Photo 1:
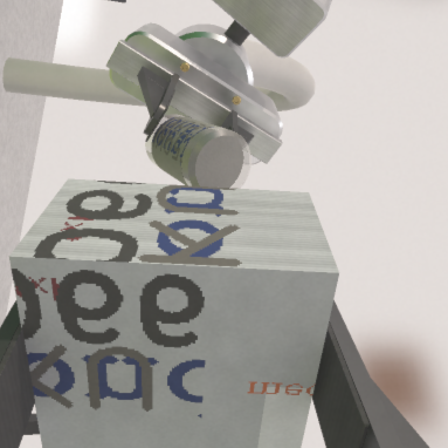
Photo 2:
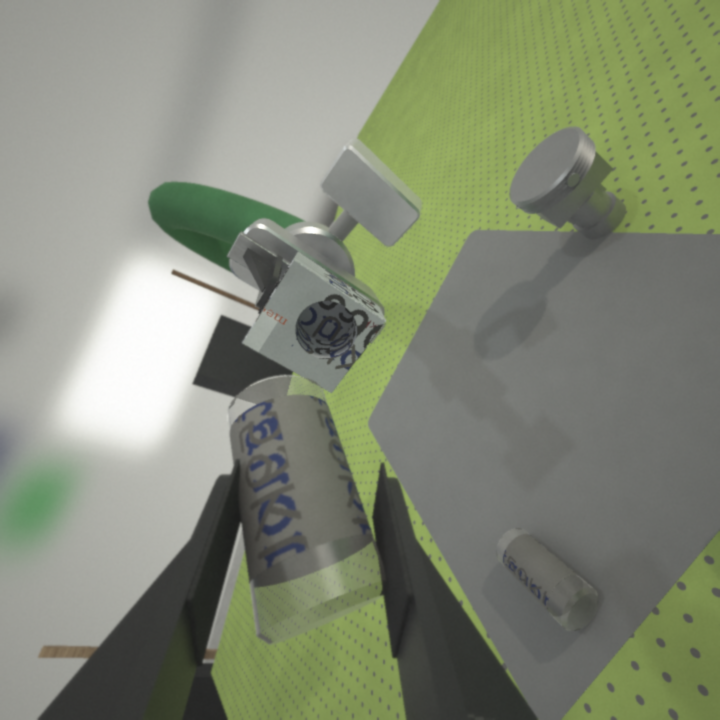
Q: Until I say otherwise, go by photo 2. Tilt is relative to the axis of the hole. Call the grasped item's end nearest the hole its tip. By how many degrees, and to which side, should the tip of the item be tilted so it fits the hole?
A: 20° to the right
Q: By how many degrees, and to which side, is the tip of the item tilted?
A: 20° to the left
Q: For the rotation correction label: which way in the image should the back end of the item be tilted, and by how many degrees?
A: Left, 20°
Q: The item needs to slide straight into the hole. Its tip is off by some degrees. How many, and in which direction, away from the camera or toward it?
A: 24 degrees, toward the camera.
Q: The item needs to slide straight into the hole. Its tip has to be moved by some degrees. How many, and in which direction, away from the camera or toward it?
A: 24 degrees, away from the camera.
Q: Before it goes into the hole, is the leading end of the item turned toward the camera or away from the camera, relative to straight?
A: toward
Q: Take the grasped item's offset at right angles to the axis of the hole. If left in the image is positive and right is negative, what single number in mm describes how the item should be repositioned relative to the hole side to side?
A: -14.3 mm
